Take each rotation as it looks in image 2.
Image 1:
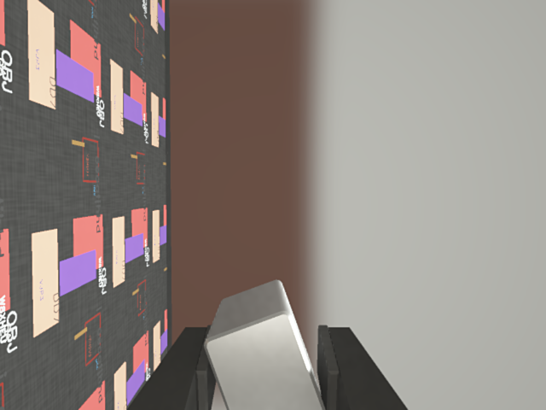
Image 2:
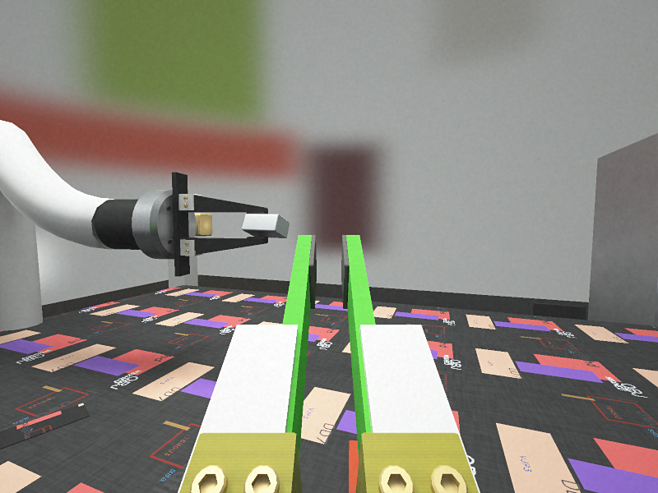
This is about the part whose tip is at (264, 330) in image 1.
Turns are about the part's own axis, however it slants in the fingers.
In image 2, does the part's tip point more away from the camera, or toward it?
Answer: toward
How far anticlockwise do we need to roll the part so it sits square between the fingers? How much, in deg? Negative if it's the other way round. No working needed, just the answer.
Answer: 20
